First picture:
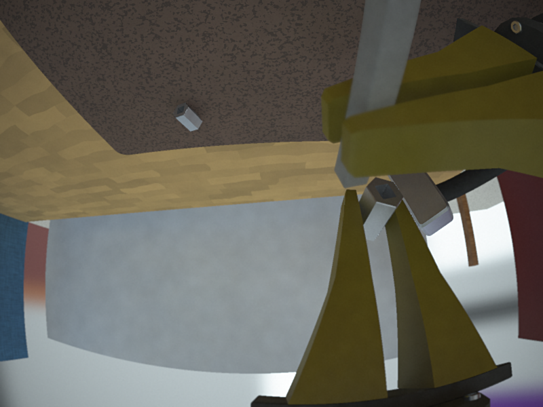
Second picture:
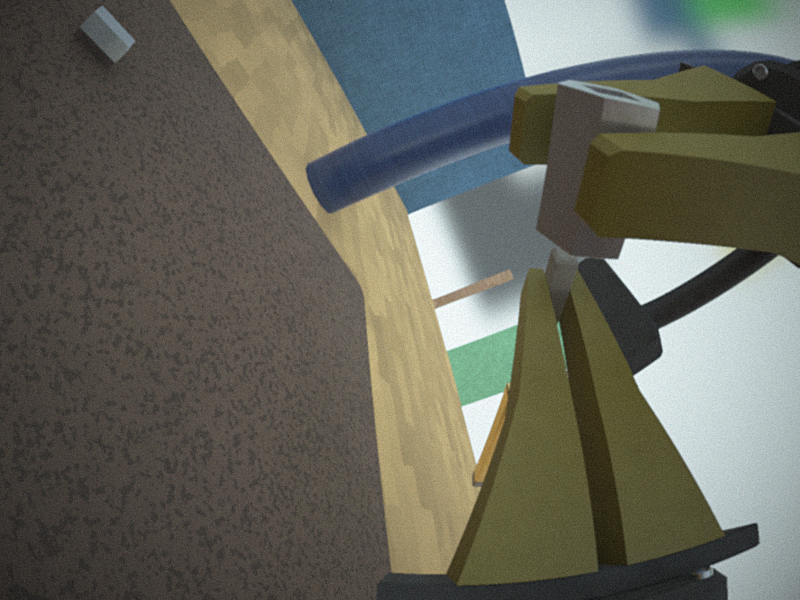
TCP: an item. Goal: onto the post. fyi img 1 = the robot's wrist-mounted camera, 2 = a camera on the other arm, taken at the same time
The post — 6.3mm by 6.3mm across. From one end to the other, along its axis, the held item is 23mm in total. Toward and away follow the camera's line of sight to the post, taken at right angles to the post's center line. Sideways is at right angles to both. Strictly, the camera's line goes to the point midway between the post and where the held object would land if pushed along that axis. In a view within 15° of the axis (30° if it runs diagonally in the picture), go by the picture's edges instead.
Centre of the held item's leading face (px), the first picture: (385, 191)
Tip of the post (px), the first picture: (349, 179)
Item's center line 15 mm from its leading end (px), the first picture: (372, 215)
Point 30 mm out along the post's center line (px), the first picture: (328, 241)
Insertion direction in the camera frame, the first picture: [-0.01, -0.62, -0.79]
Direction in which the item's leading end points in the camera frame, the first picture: [0.06, -0.63, -0.77]
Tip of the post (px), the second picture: (565, 253)
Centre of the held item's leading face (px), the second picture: (581, 234)
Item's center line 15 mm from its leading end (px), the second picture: (601, 146)
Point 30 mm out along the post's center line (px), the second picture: (593, 146)
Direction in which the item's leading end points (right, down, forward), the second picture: [0.02, 0.76, 0.65]
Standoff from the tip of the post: 25 mm
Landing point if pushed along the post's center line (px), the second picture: (547, 335)
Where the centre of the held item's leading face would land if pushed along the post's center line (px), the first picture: (408, 139)
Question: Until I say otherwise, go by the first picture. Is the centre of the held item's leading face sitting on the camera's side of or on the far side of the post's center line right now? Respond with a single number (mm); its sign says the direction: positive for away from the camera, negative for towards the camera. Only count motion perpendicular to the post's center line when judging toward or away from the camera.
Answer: +27
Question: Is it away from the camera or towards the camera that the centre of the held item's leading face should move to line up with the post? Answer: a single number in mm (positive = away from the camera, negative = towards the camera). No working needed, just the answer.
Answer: -27
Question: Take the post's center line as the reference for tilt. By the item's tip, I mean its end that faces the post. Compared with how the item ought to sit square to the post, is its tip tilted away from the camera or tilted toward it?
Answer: Away from the camera
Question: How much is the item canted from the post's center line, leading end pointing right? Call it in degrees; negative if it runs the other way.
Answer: +3
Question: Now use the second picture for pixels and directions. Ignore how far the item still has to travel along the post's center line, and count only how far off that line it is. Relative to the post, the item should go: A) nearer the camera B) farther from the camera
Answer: B
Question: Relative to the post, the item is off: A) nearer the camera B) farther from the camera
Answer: A
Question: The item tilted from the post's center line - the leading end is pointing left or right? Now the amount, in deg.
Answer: 1 degree right
